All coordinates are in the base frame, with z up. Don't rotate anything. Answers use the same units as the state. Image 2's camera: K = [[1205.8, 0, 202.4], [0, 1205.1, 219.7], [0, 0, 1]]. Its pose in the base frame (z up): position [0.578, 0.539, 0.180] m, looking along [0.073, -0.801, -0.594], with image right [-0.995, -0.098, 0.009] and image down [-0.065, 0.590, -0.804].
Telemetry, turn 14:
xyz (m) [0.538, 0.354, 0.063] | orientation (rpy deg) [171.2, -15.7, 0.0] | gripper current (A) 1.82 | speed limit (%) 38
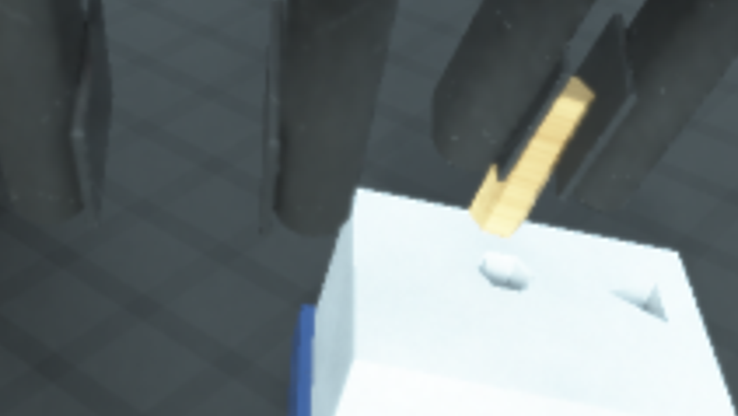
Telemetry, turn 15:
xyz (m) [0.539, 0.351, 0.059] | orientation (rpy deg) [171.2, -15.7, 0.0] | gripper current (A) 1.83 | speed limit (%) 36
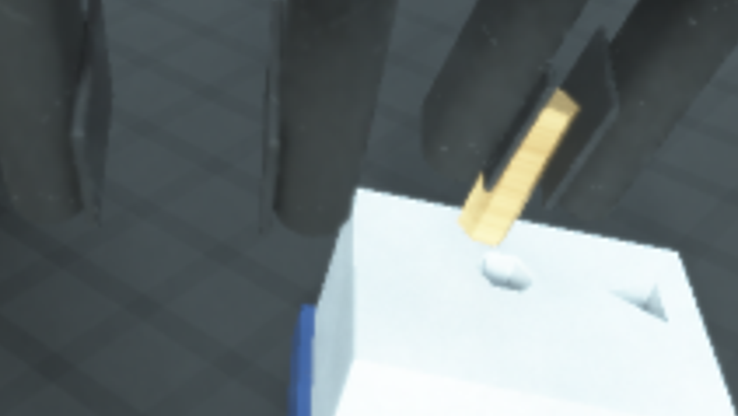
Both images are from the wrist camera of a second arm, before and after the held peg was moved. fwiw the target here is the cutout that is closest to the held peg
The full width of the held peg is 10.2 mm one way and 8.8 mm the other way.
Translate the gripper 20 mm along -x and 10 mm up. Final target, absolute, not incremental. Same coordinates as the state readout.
[0.519, 0.351, 0.069]
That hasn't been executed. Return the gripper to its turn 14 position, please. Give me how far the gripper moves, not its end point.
[-0.001, 0.003, 0.004]
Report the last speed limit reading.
36%
